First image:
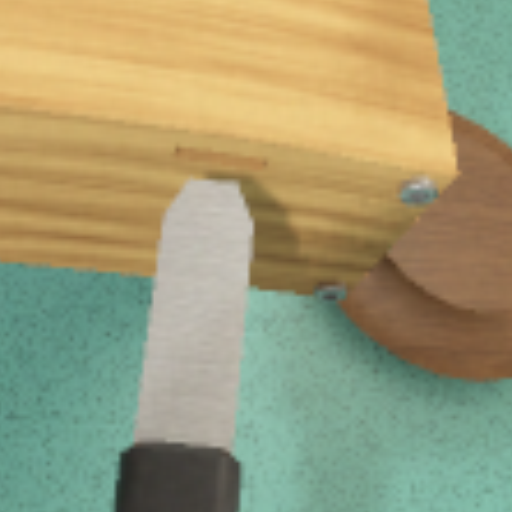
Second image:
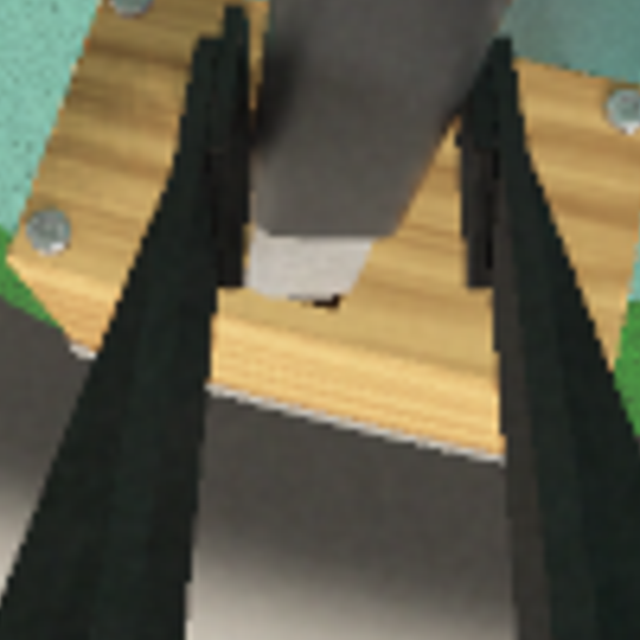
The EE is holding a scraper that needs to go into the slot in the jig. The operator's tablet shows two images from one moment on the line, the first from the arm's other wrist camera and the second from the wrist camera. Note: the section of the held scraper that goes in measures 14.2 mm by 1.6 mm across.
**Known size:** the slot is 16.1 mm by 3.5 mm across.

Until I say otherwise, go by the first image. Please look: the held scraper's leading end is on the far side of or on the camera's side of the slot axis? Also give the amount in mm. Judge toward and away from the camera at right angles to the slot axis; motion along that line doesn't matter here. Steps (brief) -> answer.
The first image: tip at (213, 182), slot at (220, 158)
The second image: tip at (295, 295), slot at (286, 286)
Let g be the gap along the axis, d the offset away from the first image's camera, and s the offset to the right in the first image
s ≈ -1.4 mm
In the first image it looks 3.8 mm out along the axis: 0.82 g + 0.57 d = 3.8
In the second image it looks -1.5 mm out along the axis: 0.27 g + 0.95 d + 0.15 s = -1.5
Solving: g = 7.0 mm, d = -3.3 mm
So: Camera's side, 3.3 mm
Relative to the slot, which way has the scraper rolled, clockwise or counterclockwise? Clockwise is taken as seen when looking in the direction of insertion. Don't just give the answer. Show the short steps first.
Across its tip, its midline runs from (189, 179) to (236, 184)
Matched to the slot, that would run from (190, 176) to (235, 188)
So it's rolled about 14° counterclockwise
So: Counterclockwise
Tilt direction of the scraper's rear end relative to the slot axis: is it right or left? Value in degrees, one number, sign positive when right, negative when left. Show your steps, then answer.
Tip at (213, 182)
50 mm back along its center line: (180, 471)
If it were straight, that would be at (222, 476)
The difference has a component of 41.8 px left
At about 7.02 px/mm, that's 41.8 / 7.02 = 6.0 mm
Its rear end leans asin(6.0 / 50) = 7° that way, so its tip points right
So: -7
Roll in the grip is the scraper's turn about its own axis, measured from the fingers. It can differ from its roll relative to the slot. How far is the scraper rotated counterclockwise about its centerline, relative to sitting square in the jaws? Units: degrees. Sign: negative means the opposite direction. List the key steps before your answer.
Across its tip, its midline runs from (189, 179) to (236, 184)
Square in the fingers, that would run from (189, 179) to (236, 184)
So it's rolled about 0°
So: 0
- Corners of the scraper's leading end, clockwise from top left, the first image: (189, 178), (237, 183), (236, 186), (189, 181)
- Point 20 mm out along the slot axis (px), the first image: (224, 260)
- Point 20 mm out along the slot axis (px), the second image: (278, 246)
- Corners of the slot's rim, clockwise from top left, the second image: (236, 261), (344, 288), (337, 311), (230, 283)
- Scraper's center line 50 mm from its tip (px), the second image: (327, 188)
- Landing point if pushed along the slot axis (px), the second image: (297, 307)
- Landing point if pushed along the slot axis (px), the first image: (211, 147)
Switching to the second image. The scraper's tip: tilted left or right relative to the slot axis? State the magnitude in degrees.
Left, 6°
